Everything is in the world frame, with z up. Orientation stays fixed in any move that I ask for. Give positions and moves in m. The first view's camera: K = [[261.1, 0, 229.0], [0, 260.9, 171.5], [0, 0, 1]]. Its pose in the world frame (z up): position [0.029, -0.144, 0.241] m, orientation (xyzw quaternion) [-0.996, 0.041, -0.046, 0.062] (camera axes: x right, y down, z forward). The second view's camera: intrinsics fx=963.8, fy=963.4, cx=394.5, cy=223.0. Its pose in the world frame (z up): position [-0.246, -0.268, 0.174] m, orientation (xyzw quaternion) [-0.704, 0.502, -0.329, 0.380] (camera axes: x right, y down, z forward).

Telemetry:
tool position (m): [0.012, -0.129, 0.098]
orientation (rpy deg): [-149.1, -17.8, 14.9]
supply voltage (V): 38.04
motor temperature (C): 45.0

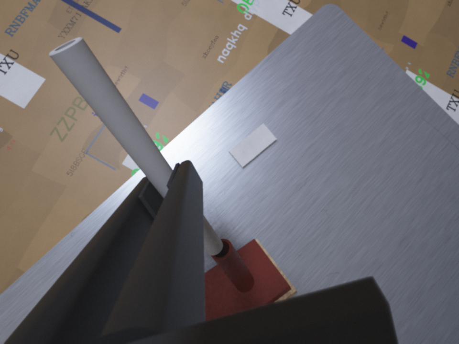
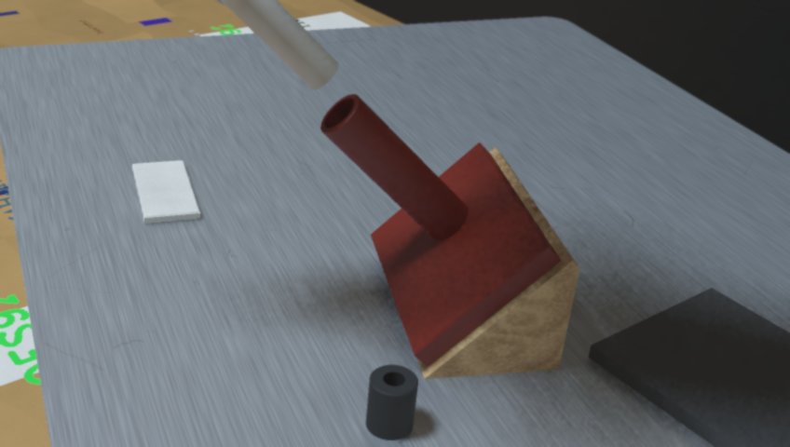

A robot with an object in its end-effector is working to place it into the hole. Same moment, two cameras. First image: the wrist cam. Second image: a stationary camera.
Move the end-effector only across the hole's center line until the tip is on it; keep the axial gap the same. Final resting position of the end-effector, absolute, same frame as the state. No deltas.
[0.012, -0.124, 0.094]
